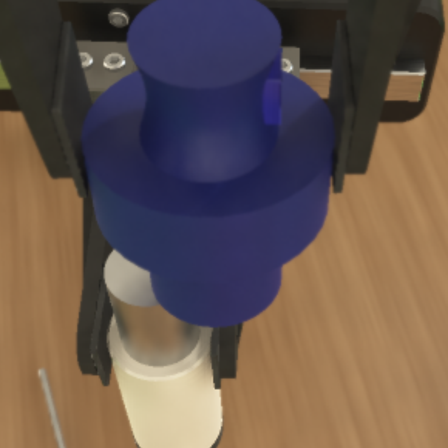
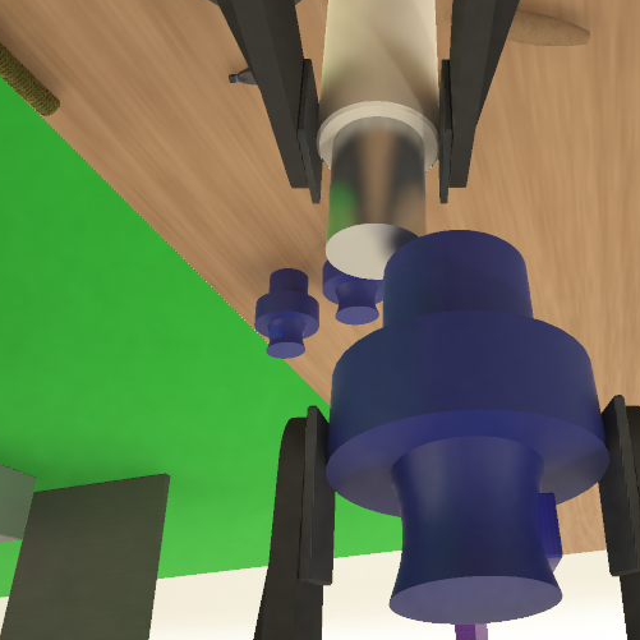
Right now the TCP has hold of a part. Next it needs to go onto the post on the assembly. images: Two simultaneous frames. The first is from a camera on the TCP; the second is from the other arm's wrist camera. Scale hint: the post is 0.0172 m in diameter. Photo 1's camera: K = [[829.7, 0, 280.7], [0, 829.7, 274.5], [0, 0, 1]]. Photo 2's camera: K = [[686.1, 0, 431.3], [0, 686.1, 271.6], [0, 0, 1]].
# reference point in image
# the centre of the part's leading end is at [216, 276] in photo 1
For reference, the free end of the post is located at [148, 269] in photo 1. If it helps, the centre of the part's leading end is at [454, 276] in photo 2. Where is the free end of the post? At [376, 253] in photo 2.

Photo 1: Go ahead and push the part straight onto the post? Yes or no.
No. Tilt the part's back end 6 degrees nearer to the camera, pivoting on its leading end. Shift the part 12.5 mm to the left and 5.7 mm further from the camera. Then slide it straight on.
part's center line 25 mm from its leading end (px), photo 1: [211, 177]
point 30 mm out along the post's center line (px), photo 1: [129, 163]
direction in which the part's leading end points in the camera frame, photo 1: [-0.03, 0.66, 0.75]
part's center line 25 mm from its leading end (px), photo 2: [463, 407]
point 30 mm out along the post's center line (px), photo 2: [372, 423]
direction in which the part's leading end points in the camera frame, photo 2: [-0.03, -0.79, 0.62]
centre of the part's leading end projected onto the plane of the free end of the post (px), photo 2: [454, 262]
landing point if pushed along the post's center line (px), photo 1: [217, 284]

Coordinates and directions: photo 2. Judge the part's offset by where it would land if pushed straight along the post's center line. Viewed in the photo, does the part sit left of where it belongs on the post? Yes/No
No

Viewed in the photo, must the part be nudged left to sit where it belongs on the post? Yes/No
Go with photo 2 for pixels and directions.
Yes
